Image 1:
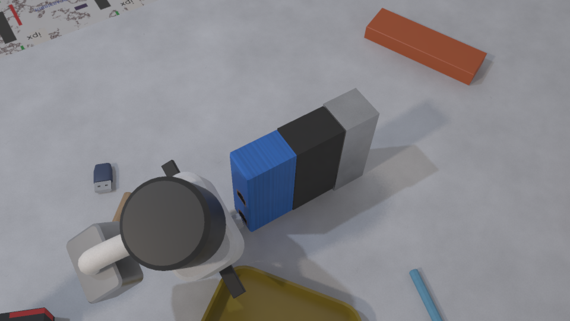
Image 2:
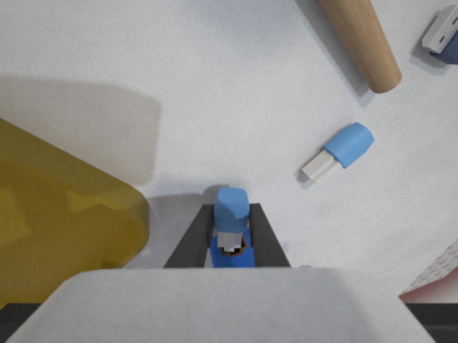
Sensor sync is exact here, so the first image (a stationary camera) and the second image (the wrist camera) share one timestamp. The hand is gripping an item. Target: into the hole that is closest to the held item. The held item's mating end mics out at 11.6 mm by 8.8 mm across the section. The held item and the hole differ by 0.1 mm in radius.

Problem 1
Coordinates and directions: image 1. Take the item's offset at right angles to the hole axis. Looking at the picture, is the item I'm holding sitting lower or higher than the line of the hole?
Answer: lower
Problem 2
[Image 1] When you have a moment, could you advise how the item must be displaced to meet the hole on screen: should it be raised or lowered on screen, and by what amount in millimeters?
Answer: Raised, 1.7 mm
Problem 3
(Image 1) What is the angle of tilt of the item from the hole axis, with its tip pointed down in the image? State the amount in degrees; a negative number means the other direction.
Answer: 5.9
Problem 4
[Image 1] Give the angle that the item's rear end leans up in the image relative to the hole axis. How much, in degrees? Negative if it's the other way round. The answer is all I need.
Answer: 5.9
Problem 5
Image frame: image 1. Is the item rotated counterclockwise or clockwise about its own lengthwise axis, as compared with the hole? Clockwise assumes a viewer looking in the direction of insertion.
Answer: Clockwise
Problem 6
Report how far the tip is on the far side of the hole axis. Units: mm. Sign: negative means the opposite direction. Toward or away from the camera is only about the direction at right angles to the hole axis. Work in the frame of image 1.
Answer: -0.7
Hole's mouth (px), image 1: [242, 216]
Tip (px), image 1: [241, 220]
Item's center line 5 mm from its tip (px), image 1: [235, 222]
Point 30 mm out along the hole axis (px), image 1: [210, 234]
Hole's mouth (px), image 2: [232, 244]
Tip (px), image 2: [229, 242]
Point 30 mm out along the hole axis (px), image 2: [229, 205]
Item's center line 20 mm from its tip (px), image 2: [231, 216]
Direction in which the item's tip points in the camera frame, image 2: [-0.04, 0.80, 0.60]
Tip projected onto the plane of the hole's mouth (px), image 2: [229, 245]
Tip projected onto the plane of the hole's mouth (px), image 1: [243, 218]
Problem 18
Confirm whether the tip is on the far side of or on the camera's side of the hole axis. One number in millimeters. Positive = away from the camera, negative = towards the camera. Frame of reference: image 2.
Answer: -0.3
